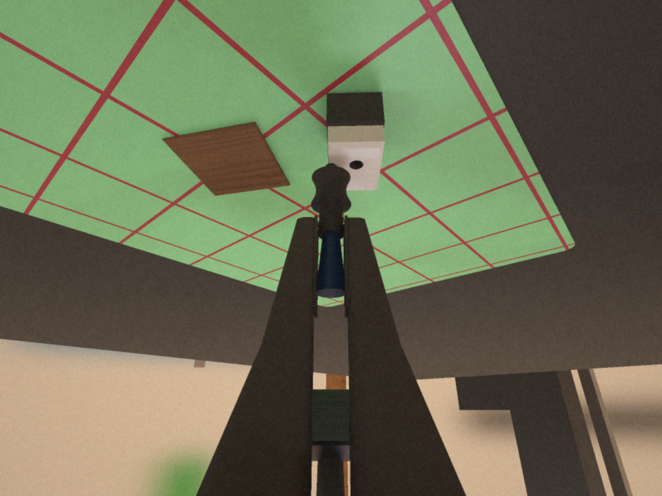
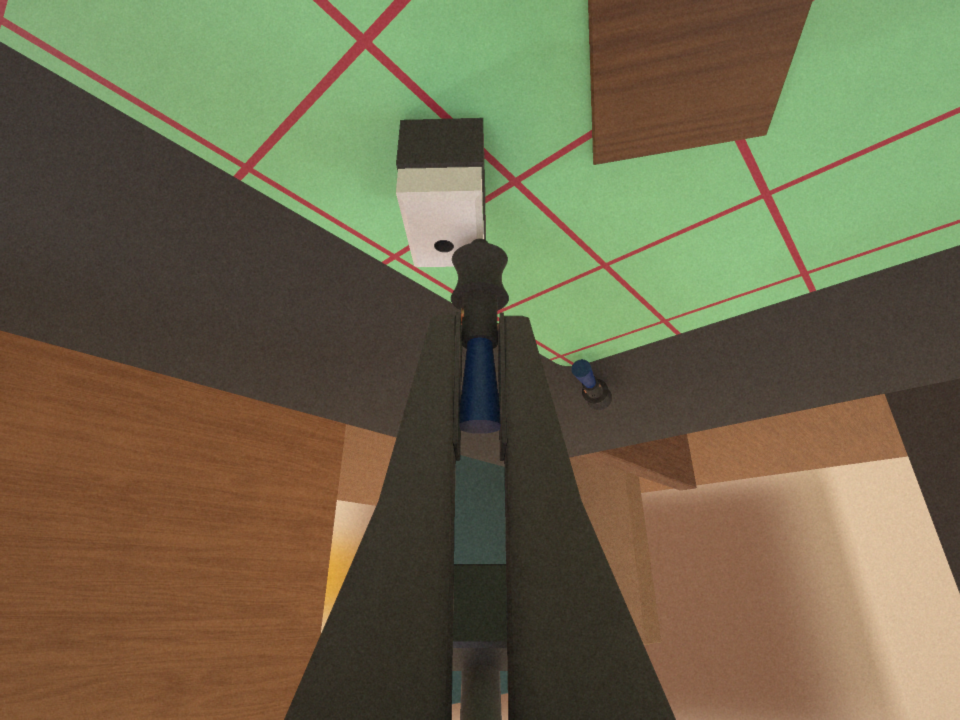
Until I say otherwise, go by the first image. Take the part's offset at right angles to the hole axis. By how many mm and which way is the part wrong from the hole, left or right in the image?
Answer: 8.9 mm left

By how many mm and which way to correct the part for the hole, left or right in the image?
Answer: 8.9 mm right

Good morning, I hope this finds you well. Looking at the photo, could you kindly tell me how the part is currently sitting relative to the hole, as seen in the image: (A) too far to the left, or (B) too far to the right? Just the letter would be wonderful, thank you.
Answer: A
